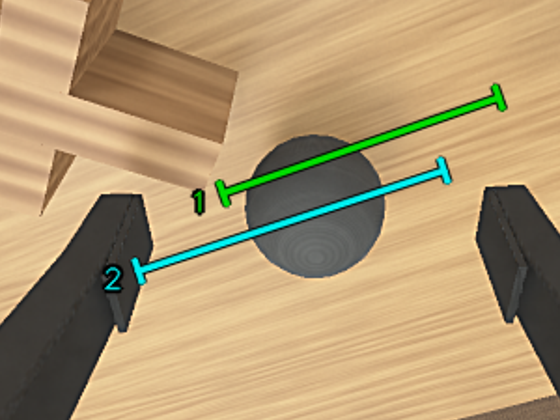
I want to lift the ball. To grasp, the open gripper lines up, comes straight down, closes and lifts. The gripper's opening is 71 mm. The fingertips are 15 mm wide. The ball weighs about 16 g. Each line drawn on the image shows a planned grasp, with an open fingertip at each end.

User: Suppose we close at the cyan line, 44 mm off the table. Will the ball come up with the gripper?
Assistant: No
